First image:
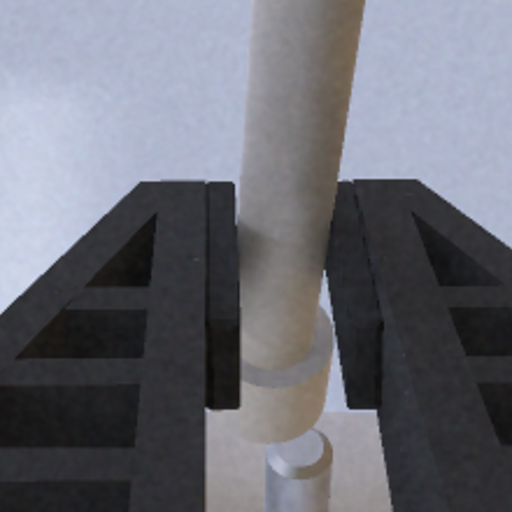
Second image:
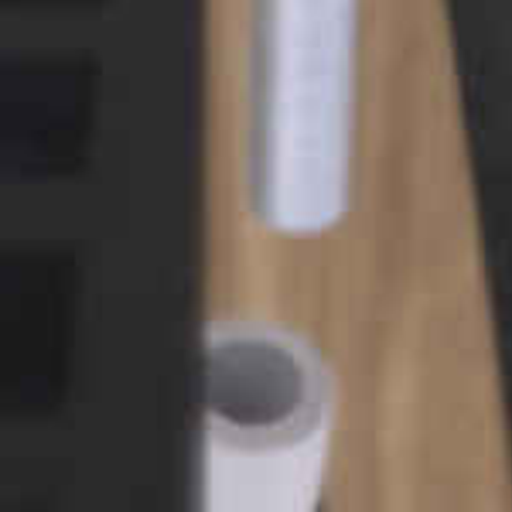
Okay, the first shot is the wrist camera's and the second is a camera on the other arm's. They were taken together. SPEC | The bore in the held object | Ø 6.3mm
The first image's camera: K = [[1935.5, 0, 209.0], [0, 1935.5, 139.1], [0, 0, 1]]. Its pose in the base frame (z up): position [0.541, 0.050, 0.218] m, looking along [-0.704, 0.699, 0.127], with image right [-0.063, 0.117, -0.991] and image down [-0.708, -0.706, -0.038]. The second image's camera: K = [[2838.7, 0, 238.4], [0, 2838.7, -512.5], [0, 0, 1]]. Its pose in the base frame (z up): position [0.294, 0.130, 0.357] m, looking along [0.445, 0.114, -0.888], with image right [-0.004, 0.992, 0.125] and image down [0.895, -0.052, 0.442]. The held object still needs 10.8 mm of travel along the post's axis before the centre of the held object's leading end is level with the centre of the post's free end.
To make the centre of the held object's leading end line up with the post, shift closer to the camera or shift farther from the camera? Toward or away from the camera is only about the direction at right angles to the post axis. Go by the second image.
farther
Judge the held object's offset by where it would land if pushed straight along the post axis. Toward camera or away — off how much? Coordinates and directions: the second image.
3.3 mm toward the camera.
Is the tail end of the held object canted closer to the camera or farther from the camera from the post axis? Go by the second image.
farther
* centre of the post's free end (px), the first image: (299, 446)
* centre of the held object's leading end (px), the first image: (265, 393)
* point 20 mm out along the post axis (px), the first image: (306, 298)
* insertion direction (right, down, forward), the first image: [0.00, 0.70, 0.71]
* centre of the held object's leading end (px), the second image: (250, 381)
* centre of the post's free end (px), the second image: (296, 204)
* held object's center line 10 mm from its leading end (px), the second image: (234, 494)
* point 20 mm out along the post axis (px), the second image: (289, 448)
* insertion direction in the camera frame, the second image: [0.01, -0.87, -0.50]
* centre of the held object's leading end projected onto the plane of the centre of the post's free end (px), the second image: (252, 245)
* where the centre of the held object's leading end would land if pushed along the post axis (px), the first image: (263, 470)
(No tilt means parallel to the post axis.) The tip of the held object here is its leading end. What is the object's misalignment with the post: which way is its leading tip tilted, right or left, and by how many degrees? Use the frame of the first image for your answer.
Left, 3 degrees
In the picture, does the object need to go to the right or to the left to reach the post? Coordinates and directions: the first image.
It needs to go to the right.
